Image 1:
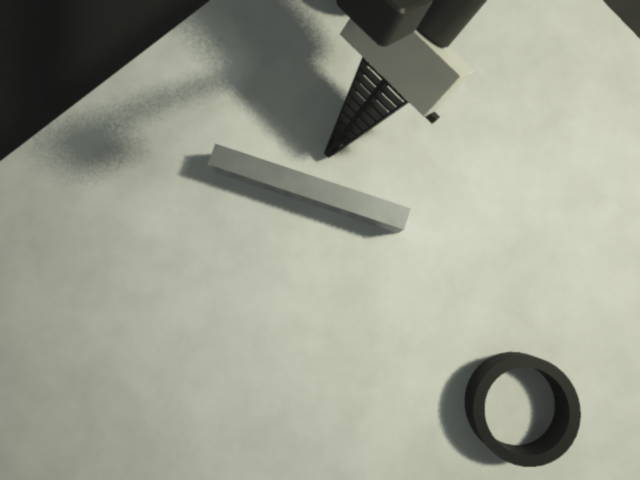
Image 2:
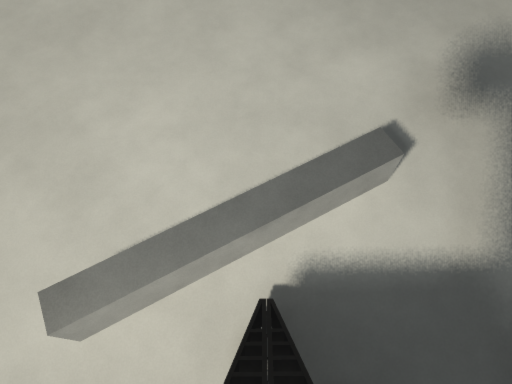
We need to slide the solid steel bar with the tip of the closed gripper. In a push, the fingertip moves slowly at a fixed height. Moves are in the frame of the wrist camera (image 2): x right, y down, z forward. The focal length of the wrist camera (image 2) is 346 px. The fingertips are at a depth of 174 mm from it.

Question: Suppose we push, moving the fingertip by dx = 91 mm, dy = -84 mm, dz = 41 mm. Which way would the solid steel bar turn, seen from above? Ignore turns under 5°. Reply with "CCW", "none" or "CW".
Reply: none
